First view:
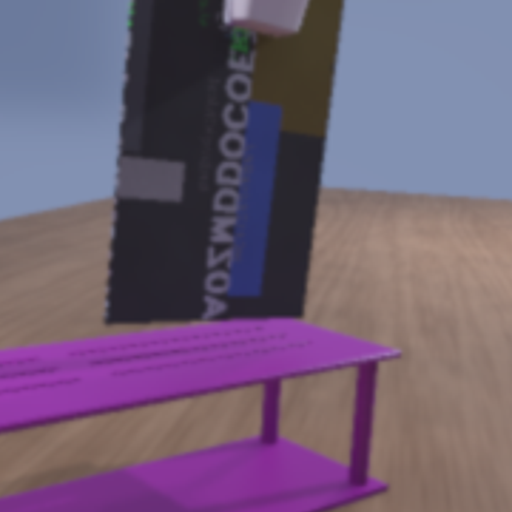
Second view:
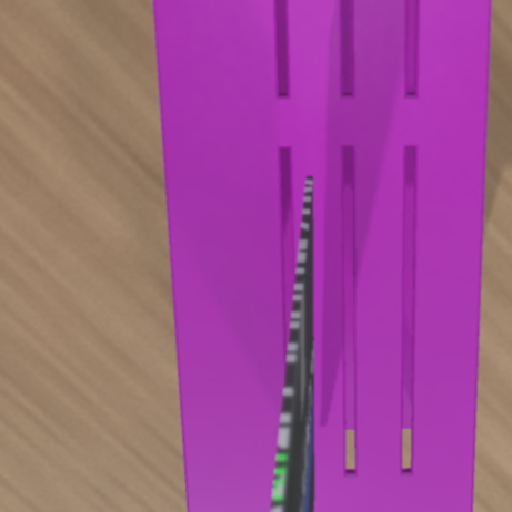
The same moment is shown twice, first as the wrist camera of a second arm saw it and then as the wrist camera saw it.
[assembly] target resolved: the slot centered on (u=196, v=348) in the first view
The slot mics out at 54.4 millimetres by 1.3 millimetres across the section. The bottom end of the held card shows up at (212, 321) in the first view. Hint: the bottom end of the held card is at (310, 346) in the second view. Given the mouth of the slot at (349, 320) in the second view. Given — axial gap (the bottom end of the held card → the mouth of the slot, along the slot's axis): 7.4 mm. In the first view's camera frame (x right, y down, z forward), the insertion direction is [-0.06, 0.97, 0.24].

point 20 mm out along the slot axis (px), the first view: (199, 261)
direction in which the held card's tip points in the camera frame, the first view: [-0.12, 0.97, 0.20]
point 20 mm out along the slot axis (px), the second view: (349, 393)
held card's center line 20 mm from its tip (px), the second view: (304, 434)
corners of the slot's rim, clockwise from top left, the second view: (343, 153), (352, 153), (354, 469), (346, 469)
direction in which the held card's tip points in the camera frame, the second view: [-0.02, -0.44, 0.90]
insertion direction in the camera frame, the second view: [-0.04, -0.37, 0.93]
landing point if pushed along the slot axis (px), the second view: (312, 321)
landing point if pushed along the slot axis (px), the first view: (211, 353)

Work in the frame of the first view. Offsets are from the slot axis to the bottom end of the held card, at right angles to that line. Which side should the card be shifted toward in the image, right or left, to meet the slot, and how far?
Left, 3.3 mm

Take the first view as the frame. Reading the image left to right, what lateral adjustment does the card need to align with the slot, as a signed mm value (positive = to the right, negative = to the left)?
-3.3 mm

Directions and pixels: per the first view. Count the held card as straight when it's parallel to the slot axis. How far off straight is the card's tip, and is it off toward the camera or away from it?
2°, toward the camera

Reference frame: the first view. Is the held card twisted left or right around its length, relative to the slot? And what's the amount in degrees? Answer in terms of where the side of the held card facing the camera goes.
1 degree left

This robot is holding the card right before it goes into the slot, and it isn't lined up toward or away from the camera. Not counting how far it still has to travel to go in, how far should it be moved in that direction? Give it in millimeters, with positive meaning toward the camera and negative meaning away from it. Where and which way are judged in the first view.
-4.3 mm

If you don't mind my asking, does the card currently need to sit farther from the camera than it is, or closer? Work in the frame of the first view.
farther

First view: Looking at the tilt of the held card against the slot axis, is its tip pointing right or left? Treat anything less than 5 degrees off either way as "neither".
neither

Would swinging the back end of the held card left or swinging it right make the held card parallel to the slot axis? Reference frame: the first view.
left

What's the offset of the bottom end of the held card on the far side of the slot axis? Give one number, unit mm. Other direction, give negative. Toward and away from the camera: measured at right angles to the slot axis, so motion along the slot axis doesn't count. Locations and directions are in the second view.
+0.3
